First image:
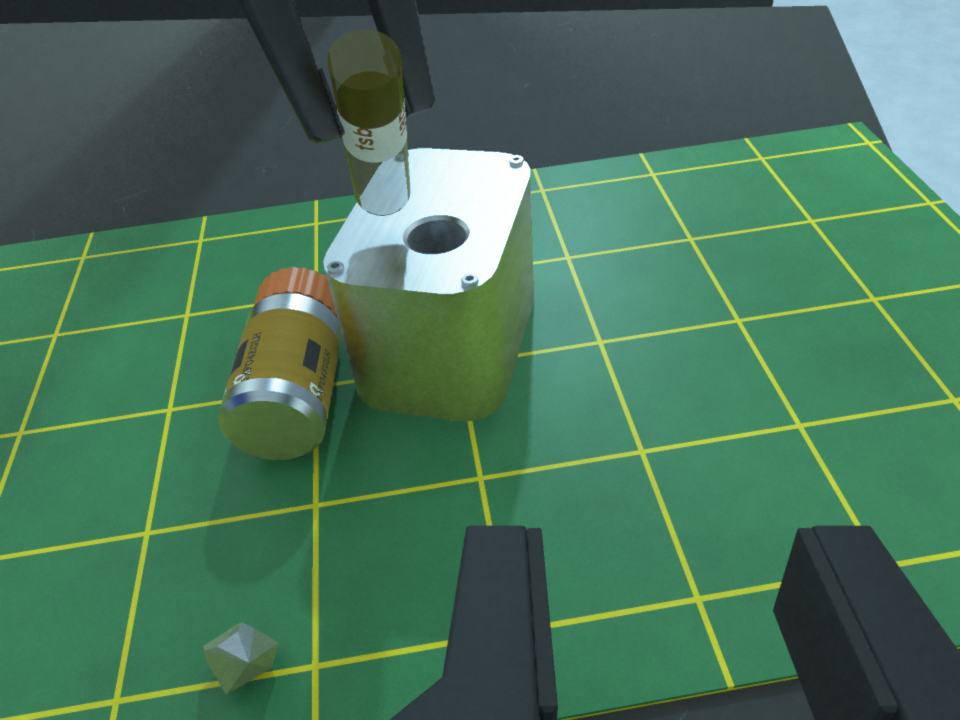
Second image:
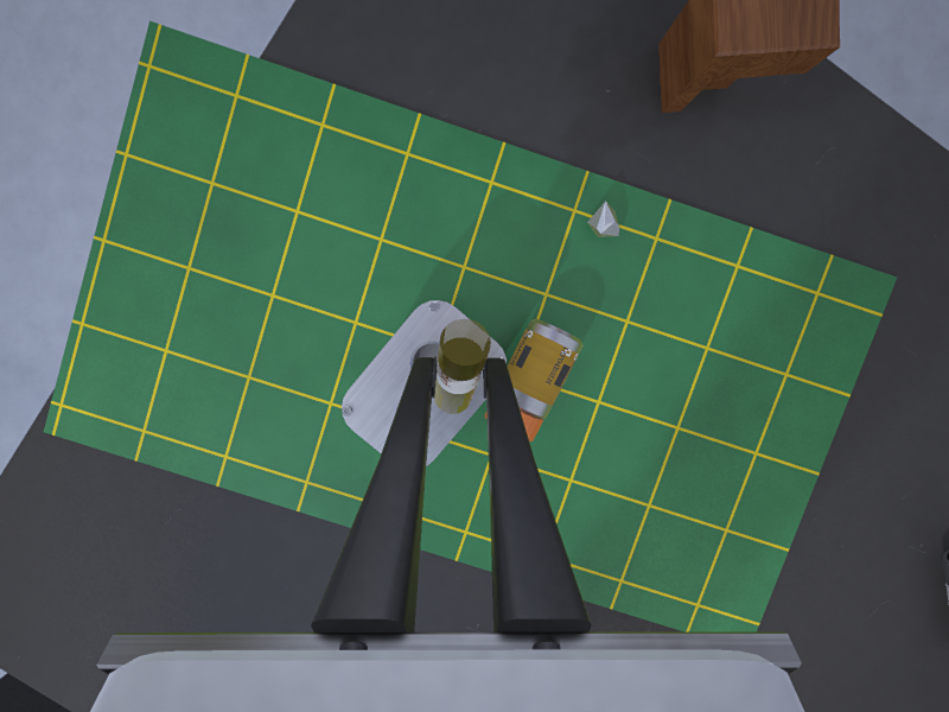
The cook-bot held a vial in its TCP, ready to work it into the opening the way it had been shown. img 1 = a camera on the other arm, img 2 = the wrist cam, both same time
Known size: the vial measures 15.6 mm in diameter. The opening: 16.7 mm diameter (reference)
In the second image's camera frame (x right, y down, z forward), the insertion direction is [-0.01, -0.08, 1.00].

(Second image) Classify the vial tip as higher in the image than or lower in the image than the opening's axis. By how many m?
Lower, 0.0130 m
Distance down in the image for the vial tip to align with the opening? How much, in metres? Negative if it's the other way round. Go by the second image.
-0.0130
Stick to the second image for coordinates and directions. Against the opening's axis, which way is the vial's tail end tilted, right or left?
Right
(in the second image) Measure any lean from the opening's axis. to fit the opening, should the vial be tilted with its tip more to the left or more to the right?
right
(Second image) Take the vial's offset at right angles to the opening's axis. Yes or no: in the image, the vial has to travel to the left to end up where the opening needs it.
Yes
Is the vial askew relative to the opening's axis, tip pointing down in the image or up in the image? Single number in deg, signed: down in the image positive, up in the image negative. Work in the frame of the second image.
26.9
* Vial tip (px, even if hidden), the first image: (382, 192)
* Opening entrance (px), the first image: (436, 234)
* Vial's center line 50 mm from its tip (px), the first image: (366, 73)
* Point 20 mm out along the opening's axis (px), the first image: (427, 171)
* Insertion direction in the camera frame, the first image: [0.07, 0.71, 0.70]
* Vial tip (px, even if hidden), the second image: (452, 396)
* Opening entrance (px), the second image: (431, 362)
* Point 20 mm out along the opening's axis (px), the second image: (427, 367)
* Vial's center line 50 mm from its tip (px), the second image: (463, 348)
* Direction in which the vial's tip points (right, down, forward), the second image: [-0.11, 0.38, 0.92]
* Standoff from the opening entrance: 0.0097 m
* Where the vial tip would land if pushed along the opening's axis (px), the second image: (453, 392)
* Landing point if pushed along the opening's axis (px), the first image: (388, 221)
